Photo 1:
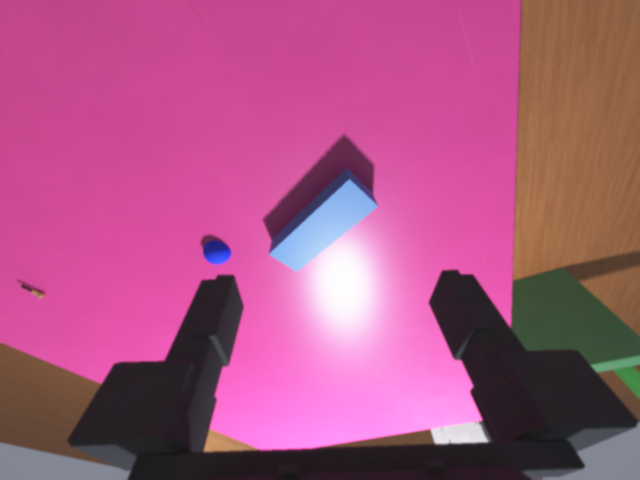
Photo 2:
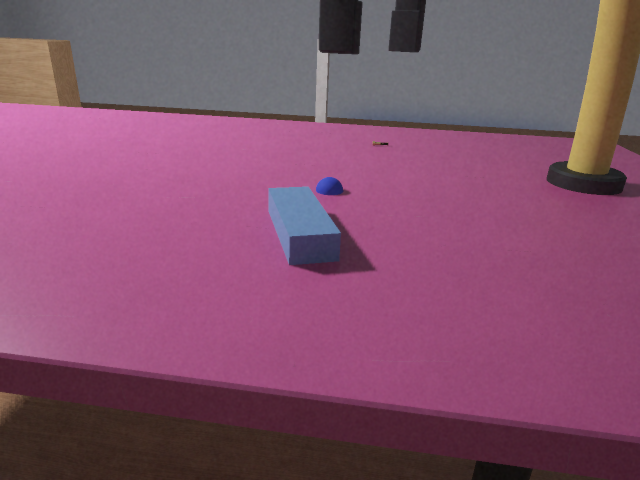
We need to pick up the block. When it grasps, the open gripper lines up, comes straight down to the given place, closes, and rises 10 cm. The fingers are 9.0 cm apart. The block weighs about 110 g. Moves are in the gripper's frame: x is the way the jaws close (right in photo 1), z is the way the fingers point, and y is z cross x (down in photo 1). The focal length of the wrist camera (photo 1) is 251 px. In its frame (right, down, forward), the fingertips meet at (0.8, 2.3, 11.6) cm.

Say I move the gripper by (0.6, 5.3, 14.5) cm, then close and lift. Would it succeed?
Yes.

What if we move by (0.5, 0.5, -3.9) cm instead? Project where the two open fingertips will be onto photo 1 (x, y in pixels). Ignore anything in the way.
(232, 388) and (485, 380)

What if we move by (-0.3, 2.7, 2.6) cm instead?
(253, 287) and (400, 284)

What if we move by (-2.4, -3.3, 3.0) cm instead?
(189, 197) and (379, 194)

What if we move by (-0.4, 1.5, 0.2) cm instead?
(239, 308) and (417, 303)
